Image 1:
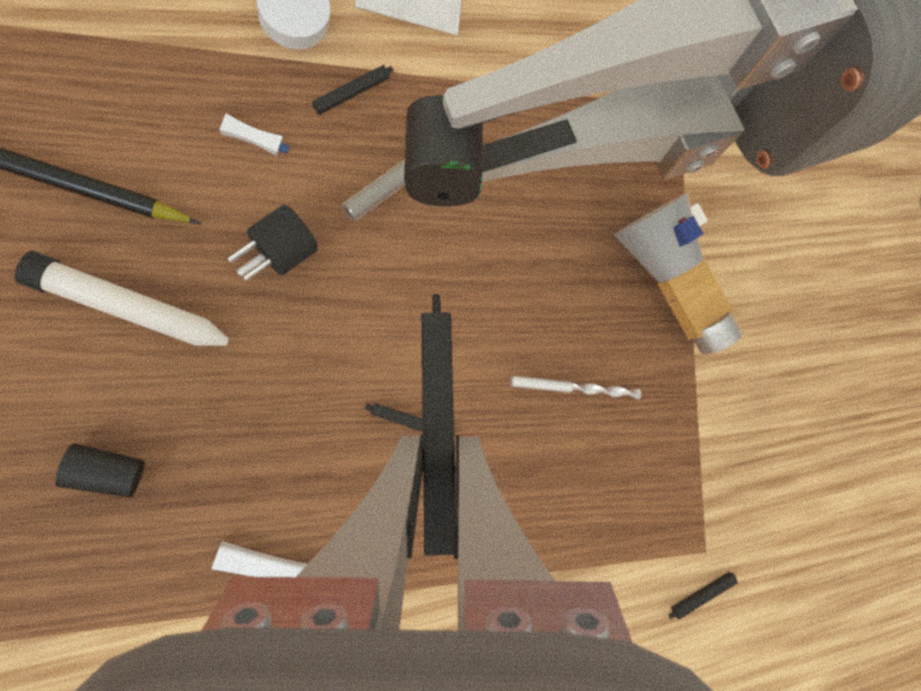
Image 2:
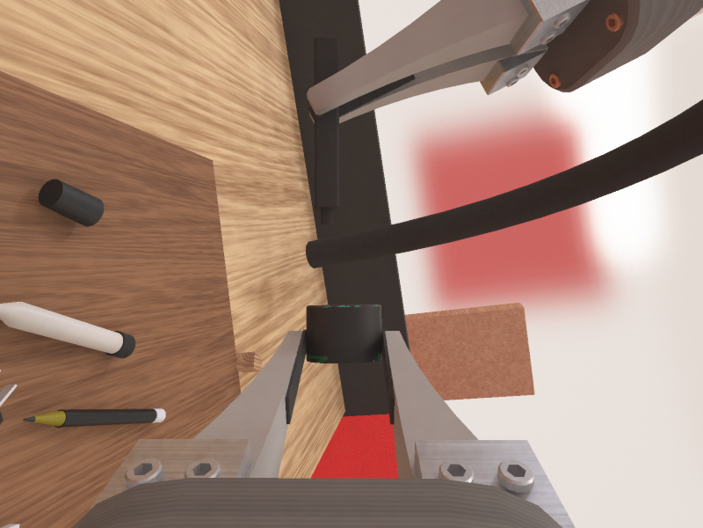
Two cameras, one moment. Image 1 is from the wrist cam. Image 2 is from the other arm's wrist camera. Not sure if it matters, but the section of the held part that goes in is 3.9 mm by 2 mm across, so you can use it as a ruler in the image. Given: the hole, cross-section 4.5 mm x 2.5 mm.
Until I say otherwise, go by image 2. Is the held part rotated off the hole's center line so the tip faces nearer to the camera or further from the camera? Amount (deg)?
Further, 2 degrees

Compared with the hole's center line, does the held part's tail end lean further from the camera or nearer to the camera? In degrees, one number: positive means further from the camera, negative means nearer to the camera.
-2

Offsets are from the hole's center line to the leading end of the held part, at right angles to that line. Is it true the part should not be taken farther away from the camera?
Yes

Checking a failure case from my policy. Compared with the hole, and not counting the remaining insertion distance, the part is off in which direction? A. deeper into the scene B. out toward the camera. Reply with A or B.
A

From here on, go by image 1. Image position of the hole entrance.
(443, 196)

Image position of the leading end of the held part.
(436, 295)

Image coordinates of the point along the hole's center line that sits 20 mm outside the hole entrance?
(441, 276)

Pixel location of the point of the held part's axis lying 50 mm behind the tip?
(440, 520)

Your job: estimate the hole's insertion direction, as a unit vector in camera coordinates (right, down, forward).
[0.02, -0.98, 0.19]

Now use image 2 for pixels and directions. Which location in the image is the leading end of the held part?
(327, 224)

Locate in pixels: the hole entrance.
(326, 305)

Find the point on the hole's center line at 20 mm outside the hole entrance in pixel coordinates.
(326, 239)

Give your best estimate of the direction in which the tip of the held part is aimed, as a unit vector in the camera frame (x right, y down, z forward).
[0.00, 1.00, -0.04]

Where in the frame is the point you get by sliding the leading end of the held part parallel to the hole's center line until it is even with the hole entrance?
(327, 305)

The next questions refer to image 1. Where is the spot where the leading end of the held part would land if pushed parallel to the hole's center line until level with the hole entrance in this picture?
(438, 195)

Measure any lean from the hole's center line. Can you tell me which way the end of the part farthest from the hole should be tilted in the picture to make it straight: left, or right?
Left

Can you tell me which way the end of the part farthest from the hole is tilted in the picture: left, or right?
Right
